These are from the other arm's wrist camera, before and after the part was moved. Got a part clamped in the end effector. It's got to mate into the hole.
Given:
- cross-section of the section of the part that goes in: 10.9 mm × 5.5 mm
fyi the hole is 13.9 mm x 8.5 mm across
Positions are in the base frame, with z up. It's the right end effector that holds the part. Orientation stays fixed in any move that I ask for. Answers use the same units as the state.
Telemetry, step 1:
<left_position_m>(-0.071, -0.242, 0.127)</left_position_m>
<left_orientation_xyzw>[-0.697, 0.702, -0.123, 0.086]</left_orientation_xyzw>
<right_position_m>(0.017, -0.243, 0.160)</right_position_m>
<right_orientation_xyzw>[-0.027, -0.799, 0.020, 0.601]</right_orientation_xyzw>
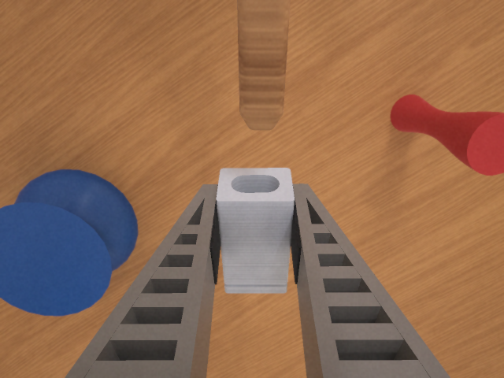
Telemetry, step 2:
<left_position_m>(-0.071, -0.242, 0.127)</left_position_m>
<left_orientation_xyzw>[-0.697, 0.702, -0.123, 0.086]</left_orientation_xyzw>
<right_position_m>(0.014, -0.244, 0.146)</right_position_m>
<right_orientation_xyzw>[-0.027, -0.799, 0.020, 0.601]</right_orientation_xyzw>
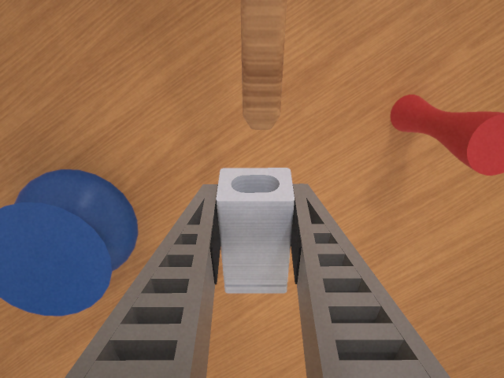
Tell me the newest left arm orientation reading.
[-0.697, 0.702, -0.123, 0.086]
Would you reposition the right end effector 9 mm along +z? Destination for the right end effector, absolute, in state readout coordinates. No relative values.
(0.014, -0.244, 0.155)
